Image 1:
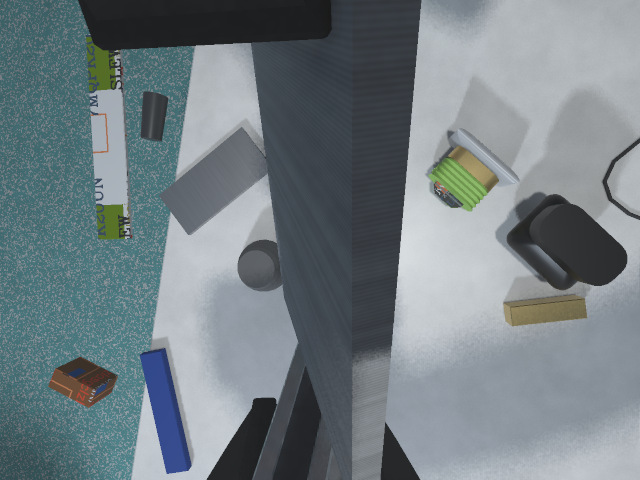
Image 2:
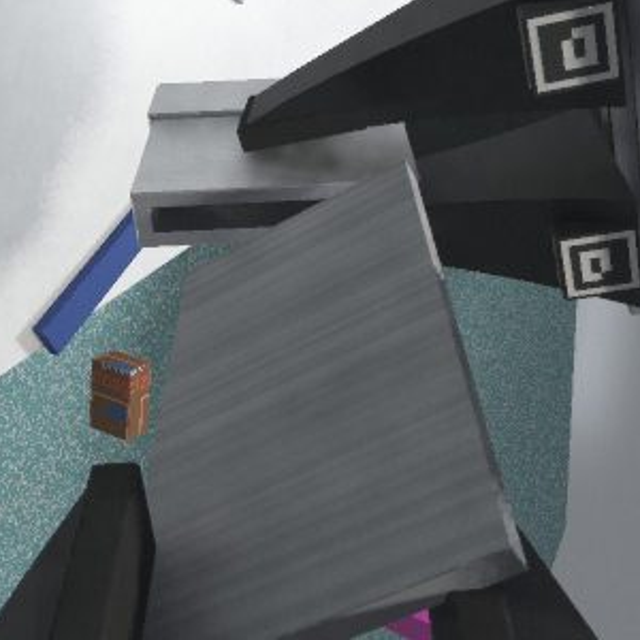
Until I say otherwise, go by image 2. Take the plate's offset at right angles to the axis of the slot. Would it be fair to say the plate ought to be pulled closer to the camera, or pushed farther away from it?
pushed

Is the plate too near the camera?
Yes

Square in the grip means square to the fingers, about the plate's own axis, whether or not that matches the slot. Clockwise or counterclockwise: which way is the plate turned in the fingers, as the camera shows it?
counterclockwise

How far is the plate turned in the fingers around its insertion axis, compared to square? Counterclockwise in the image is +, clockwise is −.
28°

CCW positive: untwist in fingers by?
-28°

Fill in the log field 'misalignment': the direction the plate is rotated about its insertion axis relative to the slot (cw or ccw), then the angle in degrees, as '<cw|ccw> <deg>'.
ccw 28

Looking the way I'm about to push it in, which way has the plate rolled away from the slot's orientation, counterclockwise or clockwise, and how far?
Counterclockwise, 28°.

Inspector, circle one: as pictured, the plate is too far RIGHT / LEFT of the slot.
Right
